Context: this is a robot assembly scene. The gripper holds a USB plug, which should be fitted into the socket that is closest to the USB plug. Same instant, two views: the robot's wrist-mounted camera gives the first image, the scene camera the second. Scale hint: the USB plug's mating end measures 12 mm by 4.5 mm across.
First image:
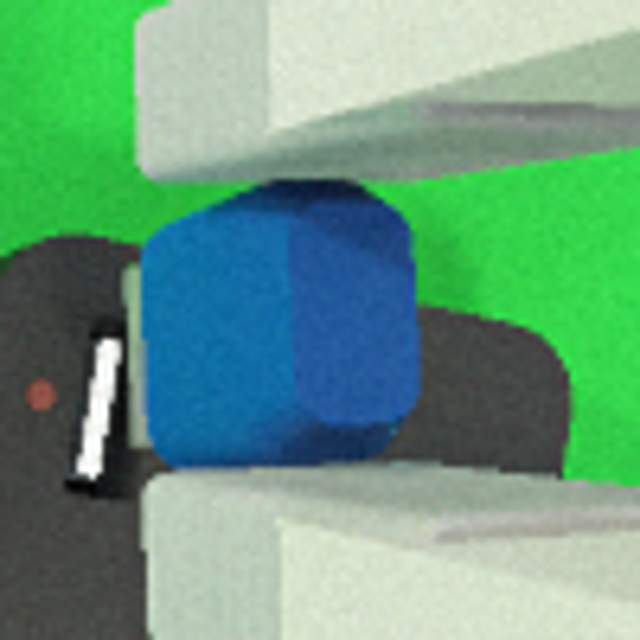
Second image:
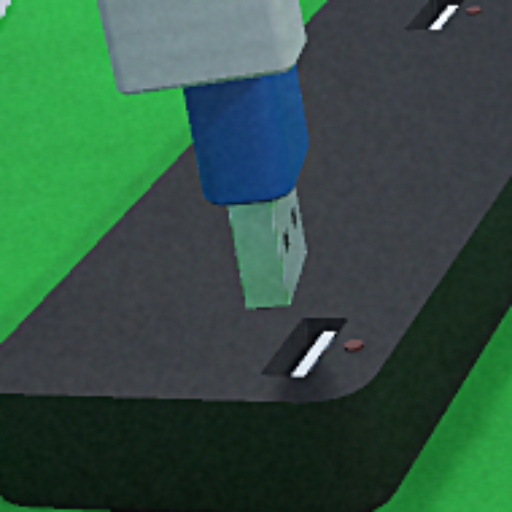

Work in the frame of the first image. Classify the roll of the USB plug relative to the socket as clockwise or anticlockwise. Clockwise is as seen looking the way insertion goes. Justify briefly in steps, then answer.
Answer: Across its tip, its midline runs from [156, 268] to [164, 448]
Matched to the socket, that would run from [174, 270] to [145, 447]
So it's rolled about 12° anticlockwise
Final answer: anticlockwise
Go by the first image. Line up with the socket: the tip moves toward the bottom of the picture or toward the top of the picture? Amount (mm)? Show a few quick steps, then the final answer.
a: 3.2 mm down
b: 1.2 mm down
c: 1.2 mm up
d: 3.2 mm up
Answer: Tip at [160, 358], socket at [114, 409]
Gap along the axis ≈ 9.0 mm
Pushed straight in, it lands at [125, 363]
Its miss has a component of 46.0 px toward the top of the picture
Scale that way ≈ 14.27 px/mm
Offset = 46.0 / 14.27 = 3.2 mm
Final answer: a
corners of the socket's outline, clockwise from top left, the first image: [94, 313], [165, 327], [135, 505], [63, 492]
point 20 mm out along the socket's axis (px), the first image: [195, 402]
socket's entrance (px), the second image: [304, 346]
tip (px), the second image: [277, 281]
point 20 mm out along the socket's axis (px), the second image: [273, 168]
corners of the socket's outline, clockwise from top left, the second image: [302, 317], [349, 318], [307, 376], [259, 375]
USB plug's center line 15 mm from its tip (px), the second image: [252, 145]
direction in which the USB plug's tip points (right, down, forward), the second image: [0.15, 0.92, 0.35]
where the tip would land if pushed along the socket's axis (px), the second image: [291, 361]
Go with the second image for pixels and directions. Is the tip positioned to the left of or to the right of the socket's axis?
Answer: left
